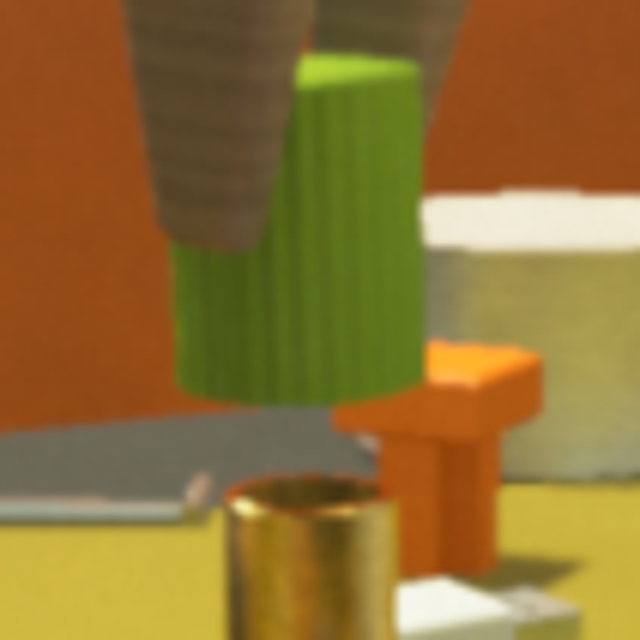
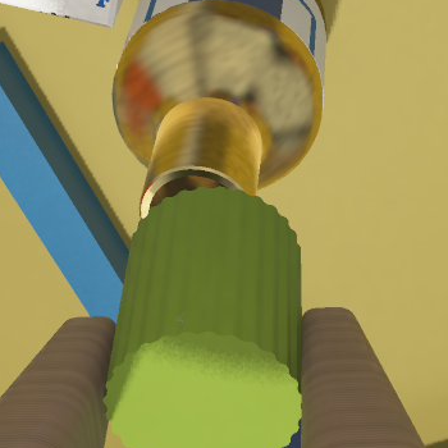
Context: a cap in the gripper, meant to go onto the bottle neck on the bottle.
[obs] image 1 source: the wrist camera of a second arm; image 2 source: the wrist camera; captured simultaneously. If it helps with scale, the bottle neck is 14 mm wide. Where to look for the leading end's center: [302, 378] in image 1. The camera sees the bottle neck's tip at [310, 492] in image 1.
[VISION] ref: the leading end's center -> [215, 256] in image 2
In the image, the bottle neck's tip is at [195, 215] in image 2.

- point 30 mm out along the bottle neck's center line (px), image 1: [306, 119]
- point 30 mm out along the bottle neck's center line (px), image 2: [162, 387]
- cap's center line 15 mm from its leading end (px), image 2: [208, 345]
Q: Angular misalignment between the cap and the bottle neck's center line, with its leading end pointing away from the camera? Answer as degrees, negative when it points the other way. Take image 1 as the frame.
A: 2
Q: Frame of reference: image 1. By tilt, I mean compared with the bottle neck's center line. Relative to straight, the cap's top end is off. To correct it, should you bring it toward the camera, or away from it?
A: away
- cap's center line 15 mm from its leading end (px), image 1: [295, 188]
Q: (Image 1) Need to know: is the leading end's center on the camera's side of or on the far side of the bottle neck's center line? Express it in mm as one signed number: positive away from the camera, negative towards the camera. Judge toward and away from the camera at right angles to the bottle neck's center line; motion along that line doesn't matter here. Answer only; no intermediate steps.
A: -3.7
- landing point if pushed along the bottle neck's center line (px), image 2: [223, 206]
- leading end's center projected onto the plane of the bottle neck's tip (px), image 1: [303, 503]
